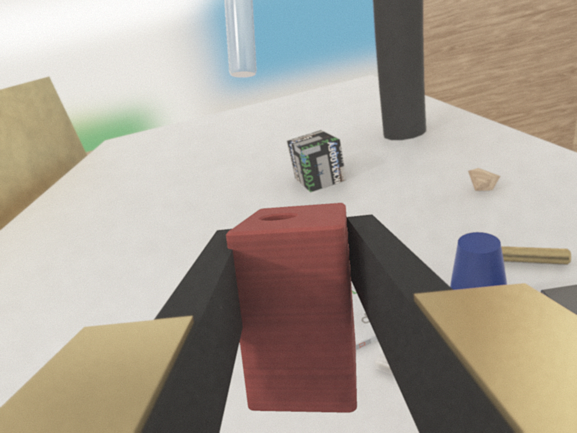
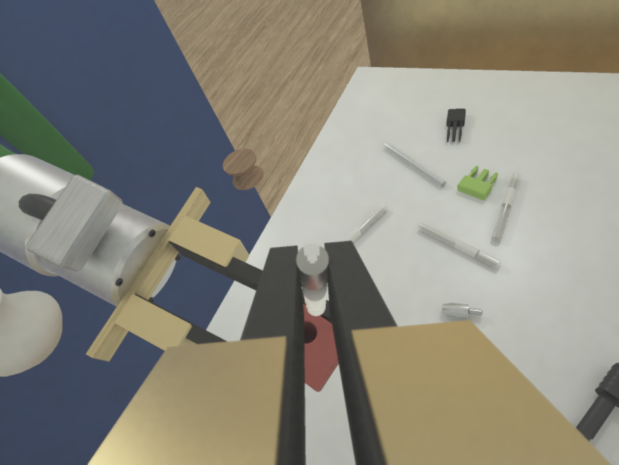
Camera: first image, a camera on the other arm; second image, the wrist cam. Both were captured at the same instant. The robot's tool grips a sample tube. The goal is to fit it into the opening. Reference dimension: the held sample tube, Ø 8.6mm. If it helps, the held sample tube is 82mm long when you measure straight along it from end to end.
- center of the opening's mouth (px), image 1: (278, 216)
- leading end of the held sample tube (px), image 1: (243, 74)
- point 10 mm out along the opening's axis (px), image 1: (275, 186)
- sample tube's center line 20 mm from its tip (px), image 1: (239, 8)
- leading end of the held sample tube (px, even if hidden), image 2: (316, 306)
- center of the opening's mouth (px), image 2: (306, 332)
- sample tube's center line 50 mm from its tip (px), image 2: (314, 284)
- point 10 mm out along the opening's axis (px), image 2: (305, 329)
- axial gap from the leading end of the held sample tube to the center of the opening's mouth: 46 mm
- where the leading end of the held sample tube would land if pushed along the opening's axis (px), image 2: (318, 324)
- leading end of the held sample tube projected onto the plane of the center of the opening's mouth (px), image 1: (258, 216)
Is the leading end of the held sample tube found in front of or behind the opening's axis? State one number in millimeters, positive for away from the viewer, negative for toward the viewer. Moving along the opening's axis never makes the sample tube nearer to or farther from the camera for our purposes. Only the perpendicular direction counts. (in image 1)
5
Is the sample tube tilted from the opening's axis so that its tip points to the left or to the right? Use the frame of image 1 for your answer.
left
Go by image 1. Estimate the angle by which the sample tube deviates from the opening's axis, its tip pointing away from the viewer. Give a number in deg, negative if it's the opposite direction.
-2.2
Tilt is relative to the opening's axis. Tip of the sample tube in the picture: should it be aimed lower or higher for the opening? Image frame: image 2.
lower
